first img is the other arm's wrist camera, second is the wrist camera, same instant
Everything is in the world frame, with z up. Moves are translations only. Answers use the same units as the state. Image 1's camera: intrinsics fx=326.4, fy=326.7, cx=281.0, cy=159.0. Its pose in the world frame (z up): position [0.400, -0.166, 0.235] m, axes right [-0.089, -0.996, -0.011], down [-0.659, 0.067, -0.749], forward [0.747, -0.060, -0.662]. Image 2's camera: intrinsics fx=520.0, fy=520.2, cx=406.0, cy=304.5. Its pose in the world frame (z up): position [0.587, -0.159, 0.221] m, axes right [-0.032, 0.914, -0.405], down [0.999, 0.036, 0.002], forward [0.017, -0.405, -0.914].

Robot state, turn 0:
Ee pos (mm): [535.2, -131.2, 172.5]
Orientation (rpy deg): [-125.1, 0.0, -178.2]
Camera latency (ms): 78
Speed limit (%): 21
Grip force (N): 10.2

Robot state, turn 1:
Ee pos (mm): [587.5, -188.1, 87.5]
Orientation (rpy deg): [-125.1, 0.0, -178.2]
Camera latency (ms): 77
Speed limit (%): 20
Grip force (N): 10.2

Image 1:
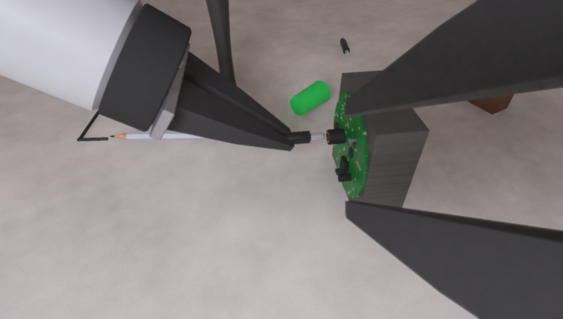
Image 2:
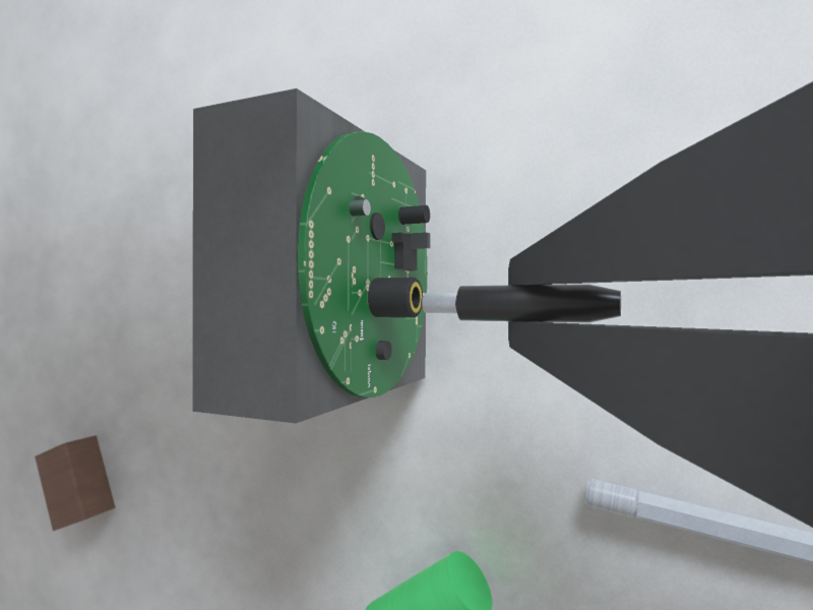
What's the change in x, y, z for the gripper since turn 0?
[52.3, -56.9, -85.0]
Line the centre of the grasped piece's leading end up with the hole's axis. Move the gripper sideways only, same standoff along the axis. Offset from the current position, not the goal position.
[-1.6, 0.0, -0.4]
